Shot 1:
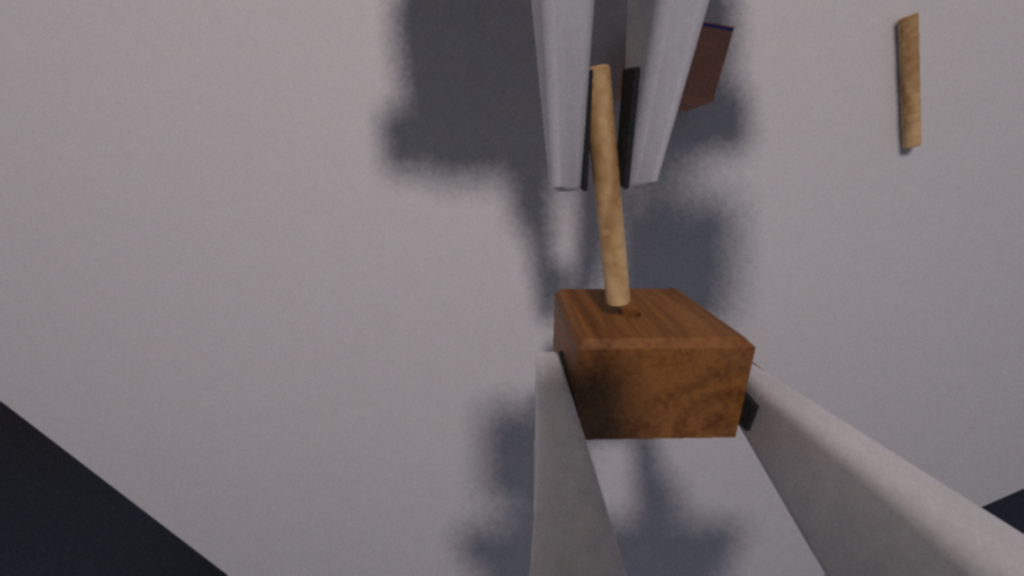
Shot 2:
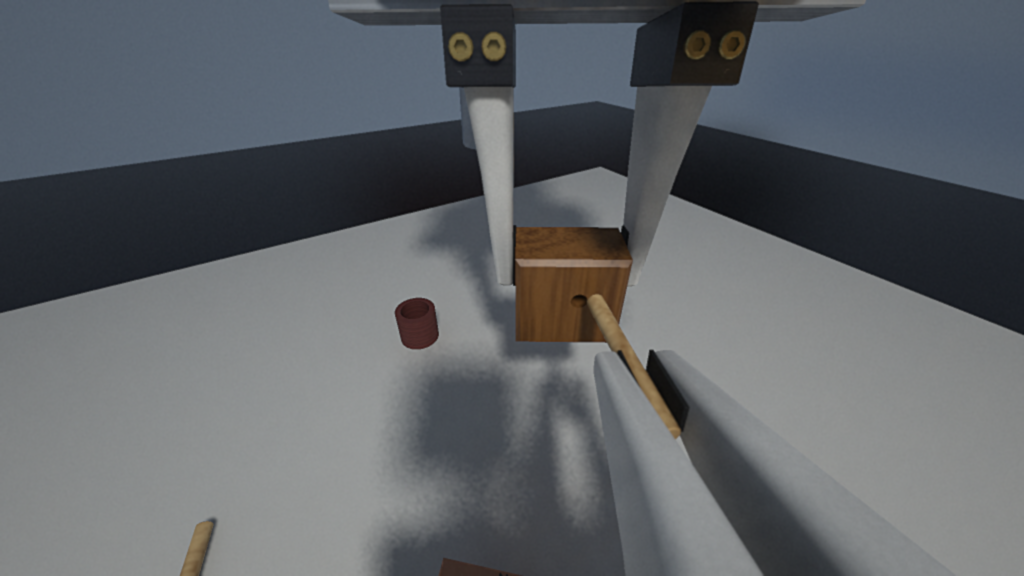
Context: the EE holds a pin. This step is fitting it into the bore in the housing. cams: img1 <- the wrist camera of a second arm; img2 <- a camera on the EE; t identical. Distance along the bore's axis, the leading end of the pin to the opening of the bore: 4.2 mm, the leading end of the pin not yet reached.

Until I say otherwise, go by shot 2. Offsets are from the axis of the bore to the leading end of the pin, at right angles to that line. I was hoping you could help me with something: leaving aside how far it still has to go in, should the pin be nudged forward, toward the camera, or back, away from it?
back

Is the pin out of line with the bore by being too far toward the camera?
Yes

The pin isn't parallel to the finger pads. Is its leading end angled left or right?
left

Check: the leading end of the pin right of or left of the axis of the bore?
right
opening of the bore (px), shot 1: x=629, y=313
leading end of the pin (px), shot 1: x=618, y=302
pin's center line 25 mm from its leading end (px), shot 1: x=608, y=197
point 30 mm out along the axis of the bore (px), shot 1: x=642, y=190
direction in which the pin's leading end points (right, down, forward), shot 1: [0.18, 0.93, 0.31]
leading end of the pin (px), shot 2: x=594, y=300
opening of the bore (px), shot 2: x=579, y=301
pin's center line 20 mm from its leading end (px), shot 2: x=617, y=342
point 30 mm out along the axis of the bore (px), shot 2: x=592, y=366
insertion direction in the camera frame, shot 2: [0.03, -0.59, 0.81]
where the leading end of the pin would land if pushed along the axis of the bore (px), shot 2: x=592, y=293
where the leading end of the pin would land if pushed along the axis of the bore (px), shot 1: x=616, y=319

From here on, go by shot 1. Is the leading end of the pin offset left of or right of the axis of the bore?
left

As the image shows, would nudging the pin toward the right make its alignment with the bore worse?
No
